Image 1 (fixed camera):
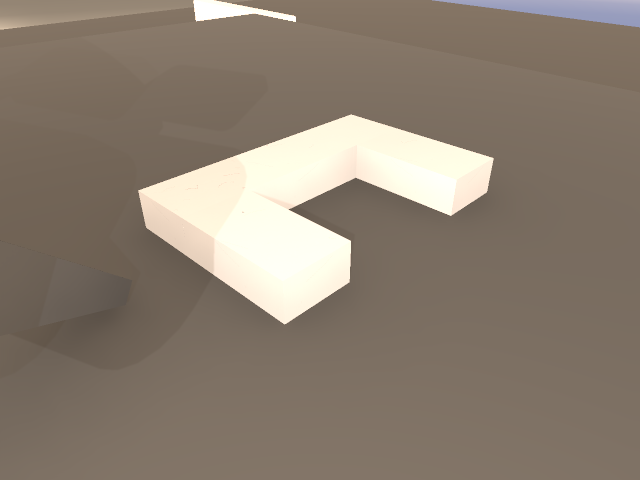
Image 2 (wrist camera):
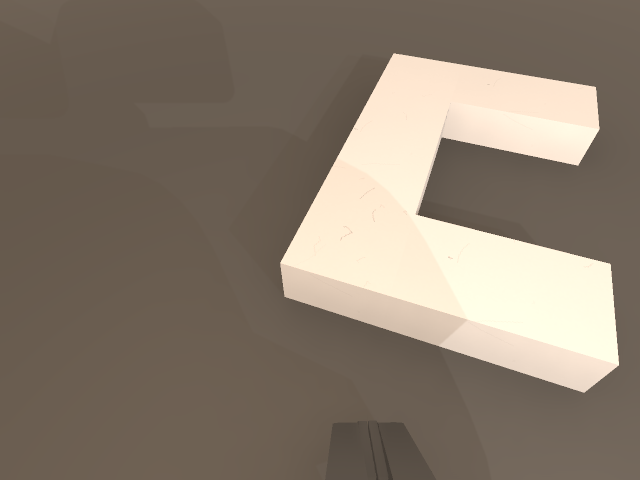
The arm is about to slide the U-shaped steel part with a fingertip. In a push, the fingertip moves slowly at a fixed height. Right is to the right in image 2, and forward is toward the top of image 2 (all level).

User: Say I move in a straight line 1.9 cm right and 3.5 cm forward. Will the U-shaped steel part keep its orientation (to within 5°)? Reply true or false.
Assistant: true
